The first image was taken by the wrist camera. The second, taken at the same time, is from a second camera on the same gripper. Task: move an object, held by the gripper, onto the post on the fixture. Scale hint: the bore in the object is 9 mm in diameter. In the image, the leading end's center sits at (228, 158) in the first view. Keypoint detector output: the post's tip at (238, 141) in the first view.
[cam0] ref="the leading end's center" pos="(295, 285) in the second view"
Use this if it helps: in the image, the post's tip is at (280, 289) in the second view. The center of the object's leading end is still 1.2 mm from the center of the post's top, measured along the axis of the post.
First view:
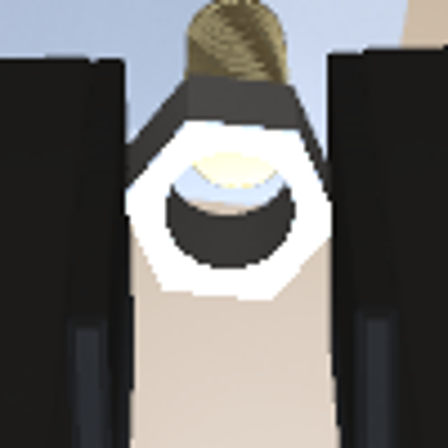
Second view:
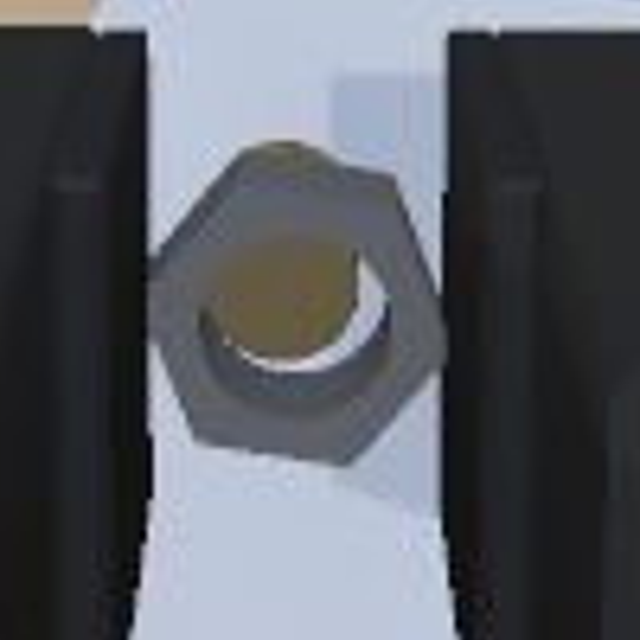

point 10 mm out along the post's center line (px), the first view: (240, 220)
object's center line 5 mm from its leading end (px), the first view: (229, 196)
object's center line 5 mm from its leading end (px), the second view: (295, 316)
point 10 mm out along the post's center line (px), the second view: (279, 353)
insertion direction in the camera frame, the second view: [0.03, -0.26, 0.97]
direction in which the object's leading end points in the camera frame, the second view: [0.03, -0.26, 0.97]
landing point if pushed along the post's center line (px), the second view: (295, 278)
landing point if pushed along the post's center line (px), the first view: (228, 149)

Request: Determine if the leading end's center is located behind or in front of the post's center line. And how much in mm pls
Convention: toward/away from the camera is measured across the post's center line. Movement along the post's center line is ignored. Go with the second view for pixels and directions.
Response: in front, 1 mm
